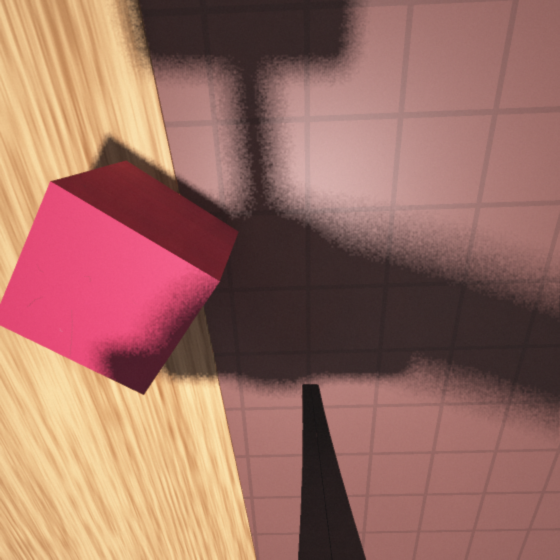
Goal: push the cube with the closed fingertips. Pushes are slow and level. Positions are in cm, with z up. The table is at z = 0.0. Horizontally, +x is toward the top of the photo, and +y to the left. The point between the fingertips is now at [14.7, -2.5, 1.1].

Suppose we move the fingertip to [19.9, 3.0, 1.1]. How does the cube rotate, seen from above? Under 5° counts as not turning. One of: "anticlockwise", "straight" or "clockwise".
straight

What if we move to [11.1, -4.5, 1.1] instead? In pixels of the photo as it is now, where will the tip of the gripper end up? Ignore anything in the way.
[352, 449]

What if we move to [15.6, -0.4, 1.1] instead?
[260, 370]
